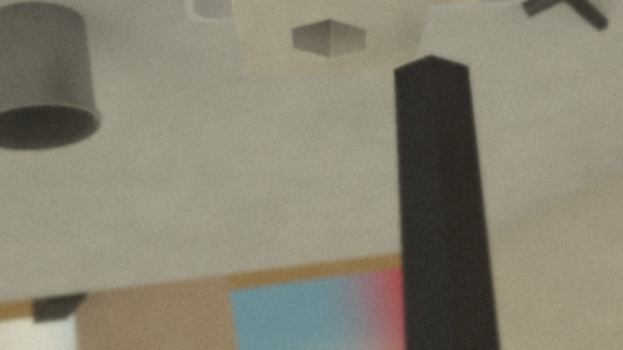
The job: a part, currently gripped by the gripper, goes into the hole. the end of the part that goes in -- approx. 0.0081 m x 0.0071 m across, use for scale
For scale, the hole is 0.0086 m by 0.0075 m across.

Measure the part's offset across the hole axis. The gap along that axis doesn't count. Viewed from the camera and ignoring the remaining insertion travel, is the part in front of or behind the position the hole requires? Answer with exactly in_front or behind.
behind
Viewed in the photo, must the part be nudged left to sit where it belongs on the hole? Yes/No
Yes
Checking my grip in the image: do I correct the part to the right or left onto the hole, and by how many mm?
Left, 9.8 mm
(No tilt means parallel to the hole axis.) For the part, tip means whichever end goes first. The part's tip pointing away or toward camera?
away
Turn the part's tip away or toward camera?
toward
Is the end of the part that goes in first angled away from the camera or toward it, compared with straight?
away
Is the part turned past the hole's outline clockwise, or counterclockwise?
counterclockwise
